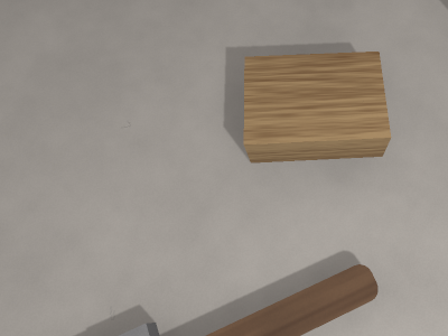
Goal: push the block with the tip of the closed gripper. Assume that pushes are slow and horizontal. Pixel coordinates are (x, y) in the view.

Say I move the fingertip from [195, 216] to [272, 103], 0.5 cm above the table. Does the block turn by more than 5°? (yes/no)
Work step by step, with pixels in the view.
In the view, it goes mostly up.
The center of mass is at [314, 107]. Projected to the push's height, it's at [314, 113].
The push's line passes left of the center of mass.
Pushing up, left of the center of mass, turns it clockwise.
Answer: yes
